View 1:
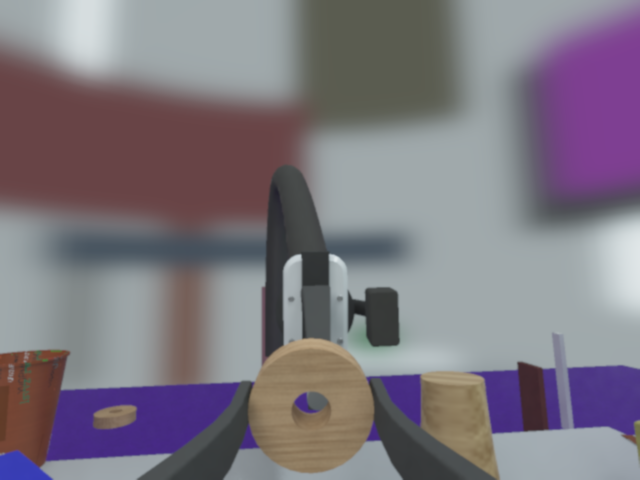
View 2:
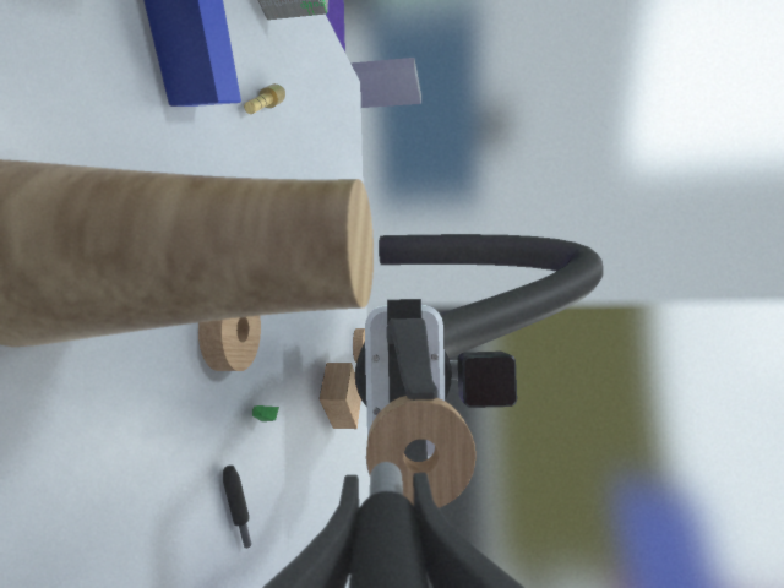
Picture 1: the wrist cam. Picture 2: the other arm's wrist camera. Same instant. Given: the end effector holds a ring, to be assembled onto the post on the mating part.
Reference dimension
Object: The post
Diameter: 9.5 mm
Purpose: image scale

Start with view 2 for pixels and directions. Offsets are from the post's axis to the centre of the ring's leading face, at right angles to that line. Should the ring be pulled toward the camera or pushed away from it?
pulled
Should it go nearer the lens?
Yes
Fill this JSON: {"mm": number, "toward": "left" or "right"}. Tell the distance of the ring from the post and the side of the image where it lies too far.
{"mm": 12.4, "toward": "right"}
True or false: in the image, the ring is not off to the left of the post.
True
